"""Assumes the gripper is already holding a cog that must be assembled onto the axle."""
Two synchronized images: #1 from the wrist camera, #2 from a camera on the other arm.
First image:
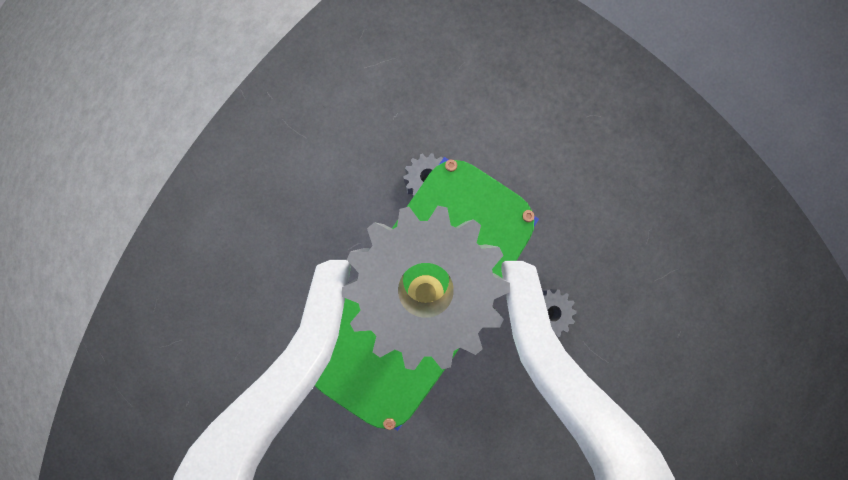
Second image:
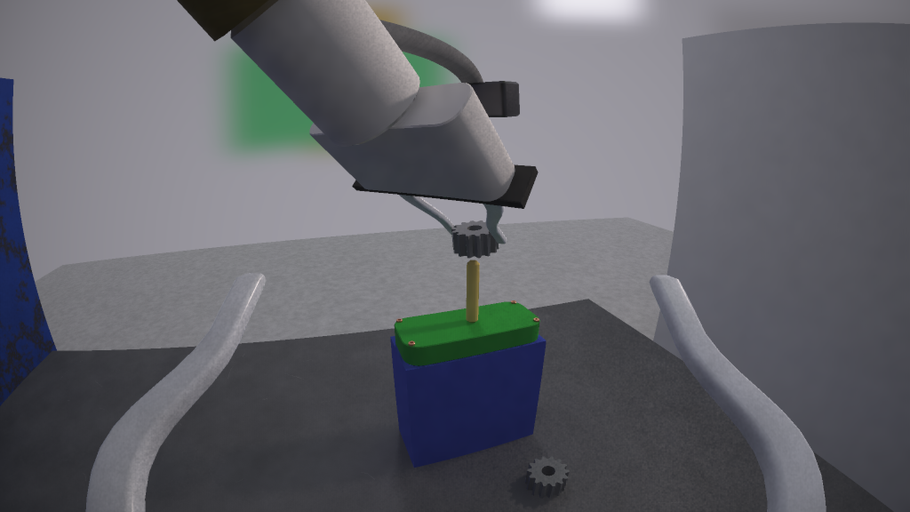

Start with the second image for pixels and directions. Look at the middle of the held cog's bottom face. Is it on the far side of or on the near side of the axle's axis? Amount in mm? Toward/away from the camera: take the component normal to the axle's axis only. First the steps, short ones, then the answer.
Leading end at (476, 248), axle at (473, 260)
Gap along the axis ≈ 8.2 mm
Pushed straight on, it lands at (475, 259)
Its miss has a component of 1.1 px to the far side
Scale that way ≈ 0.42 px/mm
Offset = 1.1 / 0.42 = 2.6 mm
Final answer: 2.6 mm to the far side
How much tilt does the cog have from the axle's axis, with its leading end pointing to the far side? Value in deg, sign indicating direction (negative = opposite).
7
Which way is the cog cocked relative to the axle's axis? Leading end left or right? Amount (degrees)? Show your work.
Leading end at (476, 248)
10 mm back along its center line: (475, 236)
If it were straight, that would be at (476, 235)
The difference has a component of 1.1 px left
At about 1.4 px/mm, that's 1.1 / 1.4 = 0.8 mm
Its rear end leans asin(0.8 / 10) = 5° that way, so its leading end points right
Final answer: 5° right
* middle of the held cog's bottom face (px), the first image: (426, 280)
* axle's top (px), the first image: (425, 293)
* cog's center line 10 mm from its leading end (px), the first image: (425, 286)
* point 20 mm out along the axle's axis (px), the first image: (425, 295)
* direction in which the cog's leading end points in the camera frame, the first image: [0.01, -0.02, 1.00]
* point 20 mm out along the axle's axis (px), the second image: (473, 233)
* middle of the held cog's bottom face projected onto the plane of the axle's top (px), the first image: (426, 280)
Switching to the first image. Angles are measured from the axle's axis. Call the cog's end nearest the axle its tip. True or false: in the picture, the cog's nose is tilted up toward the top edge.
True
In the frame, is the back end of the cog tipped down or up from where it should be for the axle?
down
